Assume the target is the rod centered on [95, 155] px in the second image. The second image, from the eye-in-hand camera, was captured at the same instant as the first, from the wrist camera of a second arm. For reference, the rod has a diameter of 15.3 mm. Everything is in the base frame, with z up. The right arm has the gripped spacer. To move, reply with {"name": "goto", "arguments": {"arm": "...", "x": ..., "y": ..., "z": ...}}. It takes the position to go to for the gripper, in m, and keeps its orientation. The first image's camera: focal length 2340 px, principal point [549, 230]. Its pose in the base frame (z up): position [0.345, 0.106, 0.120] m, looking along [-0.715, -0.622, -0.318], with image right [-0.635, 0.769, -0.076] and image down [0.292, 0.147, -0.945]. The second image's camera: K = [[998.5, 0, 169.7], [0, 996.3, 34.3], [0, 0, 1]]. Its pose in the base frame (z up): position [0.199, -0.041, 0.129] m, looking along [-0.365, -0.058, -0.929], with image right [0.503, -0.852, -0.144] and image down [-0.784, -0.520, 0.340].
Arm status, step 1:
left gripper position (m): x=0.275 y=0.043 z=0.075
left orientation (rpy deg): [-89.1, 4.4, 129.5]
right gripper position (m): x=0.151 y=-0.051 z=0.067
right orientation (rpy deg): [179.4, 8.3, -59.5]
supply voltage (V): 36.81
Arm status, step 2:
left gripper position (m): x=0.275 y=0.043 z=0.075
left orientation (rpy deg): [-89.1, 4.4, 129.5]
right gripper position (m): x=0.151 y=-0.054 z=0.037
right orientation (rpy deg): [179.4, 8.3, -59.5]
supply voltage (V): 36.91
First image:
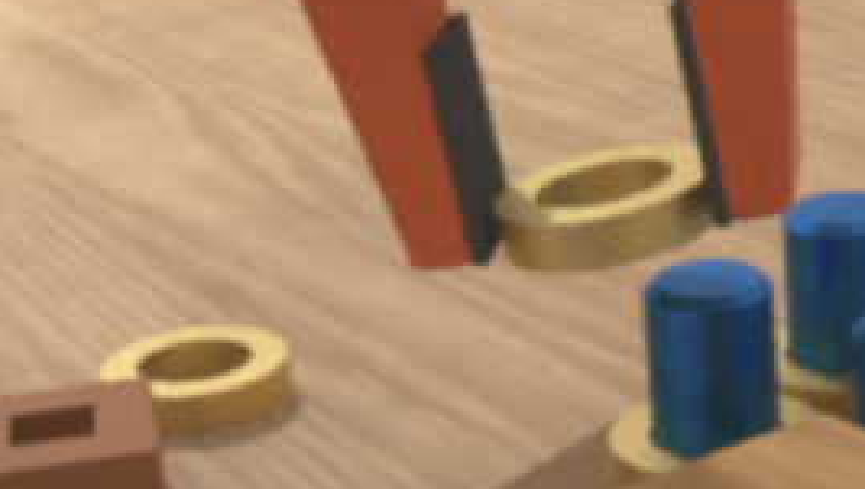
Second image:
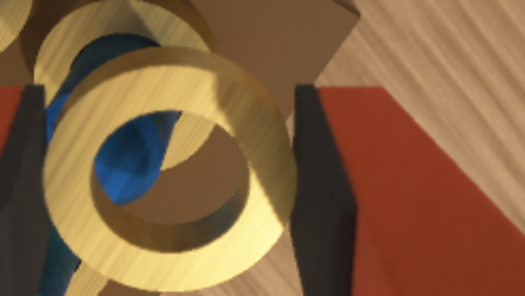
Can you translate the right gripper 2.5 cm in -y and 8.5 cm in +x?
{"name": "goto", "arguments": {"arm": "right", "x": 0.236, "y": -0.079, "z": 0.037}}

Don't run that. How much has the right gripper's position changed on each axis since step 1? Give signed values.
x=0.000 y=-0.003 z=-0.030

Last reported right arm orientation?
[179.4, 8.3, -59.5]
